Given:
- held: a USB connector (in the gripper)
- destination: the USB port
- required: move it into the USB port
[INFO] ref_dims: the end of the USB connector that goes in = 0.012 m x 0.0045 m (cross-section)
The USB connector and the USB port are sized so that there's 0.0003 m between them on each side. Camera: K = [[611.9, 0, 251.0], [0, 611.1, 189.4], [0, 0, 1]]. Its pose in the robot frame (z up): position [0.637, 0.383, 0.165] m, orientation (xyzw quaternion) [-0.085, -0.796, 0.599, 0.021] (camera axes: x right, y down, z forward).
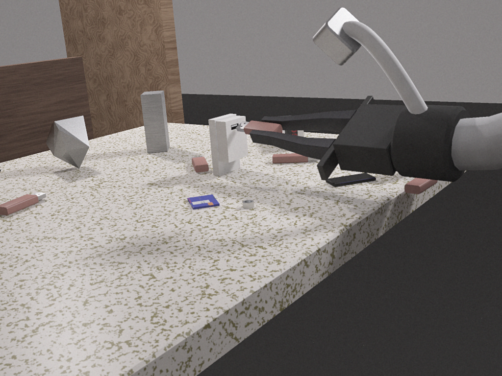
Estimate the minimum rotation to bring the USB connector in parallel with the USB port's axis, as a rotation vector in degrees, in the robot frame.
[1, 1, 5]
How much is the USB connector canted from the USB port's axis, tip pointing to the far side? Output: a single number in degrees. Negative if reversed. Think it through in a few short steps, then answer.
If it were straight, the USB connector would be seen about 52° from end-on
It's seen about 47° from end-on
Its rear end leans 52 - 47 = 5° to the near side, so its tip points to the far side
Answer: +5
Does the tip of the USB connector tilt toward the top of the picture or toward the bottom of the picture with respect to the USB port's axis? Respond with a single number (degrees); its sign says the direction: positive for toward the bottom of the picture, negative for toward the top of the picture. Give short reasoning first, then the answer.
Tip at [239, 126]
50 mm back along its center line: [276, 131]
If it were straight, that would be at [279, 129]
The difference has a component of 2.4 px toward the bottom of the picture
At about 1.02 px/mm, that's 2.4 / 1.02 = 2.4 mm
Its rear end leans asin(2.4 / 50) = 3° that way, so its tip points toward the top of the picture
Answer: -3
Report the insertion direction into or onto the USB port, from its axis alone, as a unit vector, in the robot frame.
[0.69, -0.73, 0.00]
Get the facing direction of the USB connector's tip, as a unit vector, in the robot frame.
[0.62, -0.78, 0.03]
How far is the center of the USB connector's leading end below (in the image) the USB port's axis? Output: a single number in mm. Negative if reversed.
-0.9
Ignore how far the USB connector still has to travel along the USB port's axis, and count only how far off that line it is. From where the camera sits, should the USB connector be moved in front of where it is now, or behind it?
in front
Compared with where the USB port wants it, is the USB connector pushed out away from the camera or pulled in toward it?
Pushed out
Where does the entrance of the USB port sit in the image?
[234, 126]
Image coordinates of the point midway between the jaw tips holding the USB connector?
[258, 129]
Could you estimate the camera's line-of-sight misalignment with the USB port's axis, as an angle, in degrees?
51°
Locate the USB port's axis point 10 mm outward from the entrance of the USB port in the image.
[242, 127]
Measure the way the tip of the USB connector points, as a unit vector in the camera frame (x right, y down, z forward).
[-0.74, -0.17, 0.65]
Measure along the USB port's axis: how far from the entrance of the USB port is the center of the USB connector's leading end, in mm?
4.3 mm
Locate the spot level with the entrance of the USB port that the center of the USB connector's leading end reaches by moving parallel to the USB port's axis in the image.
[236, 125]
